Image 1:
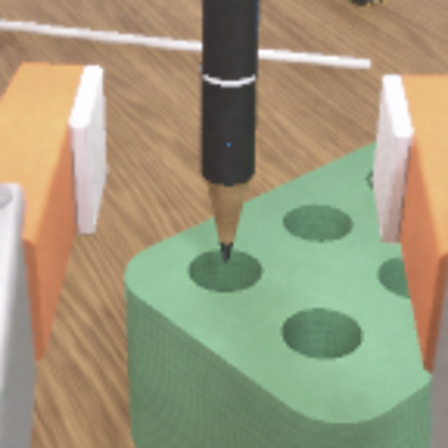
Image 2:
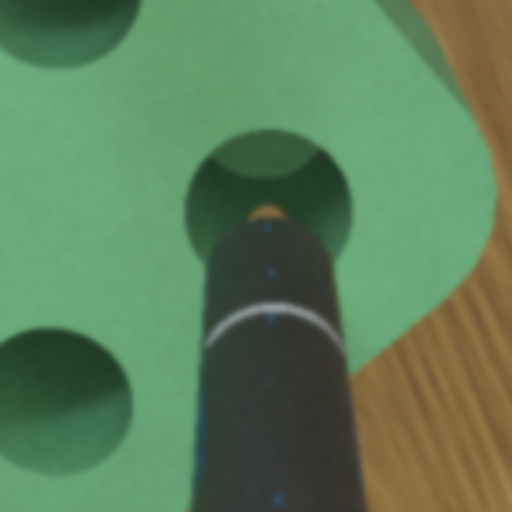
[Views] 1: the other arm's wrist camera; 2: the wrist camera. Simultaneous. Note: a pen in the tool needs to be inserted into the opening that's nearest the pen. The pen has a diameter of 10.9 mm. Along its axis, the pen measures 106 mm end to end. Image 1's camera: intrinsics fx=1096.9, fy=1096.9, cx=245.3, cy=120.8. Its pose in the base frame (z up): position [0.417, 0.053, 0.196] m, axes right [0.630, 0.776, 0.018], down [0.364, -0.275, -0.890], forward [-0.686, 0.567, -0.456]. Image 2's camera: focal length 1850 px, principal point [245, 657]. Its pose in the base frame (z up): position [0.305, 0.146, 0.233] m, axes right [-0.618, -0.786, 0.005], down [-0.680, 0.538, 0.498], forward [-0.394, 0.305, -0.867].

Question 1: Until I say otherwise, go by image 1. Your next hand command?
It's lined up and straight, so push it straight in.
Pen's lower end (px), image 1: [226, 260]
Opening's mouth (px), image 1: [225, 270]
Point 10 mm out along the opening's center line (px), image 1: [225, 231]
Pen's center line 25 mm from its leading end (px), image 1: [228, 158]
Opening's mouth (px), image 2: [268, 214]
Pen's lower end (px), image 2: [267, 207]
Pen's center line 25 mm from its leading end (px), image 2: [270, 293]
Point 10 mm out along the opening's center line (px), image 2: [270, 245]
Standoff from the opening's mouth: 3.5 mm
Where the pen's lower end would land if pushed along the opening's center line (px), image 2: [266, 197]
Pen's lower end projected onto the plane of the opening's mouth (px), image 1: [226, 274]
